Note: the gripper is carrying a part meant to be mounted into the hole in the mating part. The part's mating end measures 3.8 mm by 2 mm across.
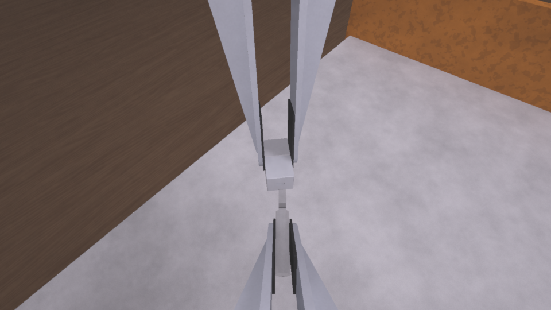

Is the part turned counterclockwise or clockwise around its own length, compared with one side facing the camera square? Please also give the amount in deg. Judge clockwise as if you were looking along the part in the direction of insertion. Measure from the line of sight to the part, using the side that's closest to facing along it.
Can't tell exactly from this view: probably between 49° clockwise and 13° counterclockwise. I'd look again from closer, or from another side.
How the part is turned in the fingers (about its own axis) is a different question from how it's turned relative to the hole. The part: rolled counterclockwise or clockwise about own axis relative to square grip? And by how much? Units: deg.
Unclear from this view: probably between 20° clockwise and 42° counterclockwise. A closer look or another angle would help.
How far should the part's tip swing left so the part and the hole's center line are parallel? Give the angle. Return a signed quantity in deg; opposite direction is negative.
7
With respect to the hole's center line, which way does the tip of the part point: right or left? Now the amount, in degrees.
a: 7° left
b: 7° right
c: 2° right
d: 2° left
b
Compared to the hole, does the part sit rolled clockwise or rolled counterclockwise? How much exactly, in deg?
Hard to tell from this view: somewhere between 33° clockwise and 28° counterclockwise. I'd look again from closer, or from another side.
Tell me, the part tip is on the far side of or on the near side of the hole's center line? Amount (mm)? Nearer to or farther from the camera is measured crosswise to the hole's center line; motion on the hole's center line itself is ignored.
Far side, 1 mm
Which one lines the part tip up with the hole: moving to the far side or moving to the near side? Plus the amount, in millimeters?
Near side, 1 mm
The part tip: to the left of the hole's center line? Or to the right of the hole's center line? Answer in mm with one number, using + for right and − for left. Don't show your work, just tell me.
0
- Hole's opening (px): [280, 184]
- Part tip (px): [282, 189]
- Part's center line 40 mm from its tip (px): [282, 266]
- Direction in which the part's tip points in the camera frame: [0.01, -0.79, 0.62]
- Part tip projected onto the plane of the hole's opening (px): [281, 185]
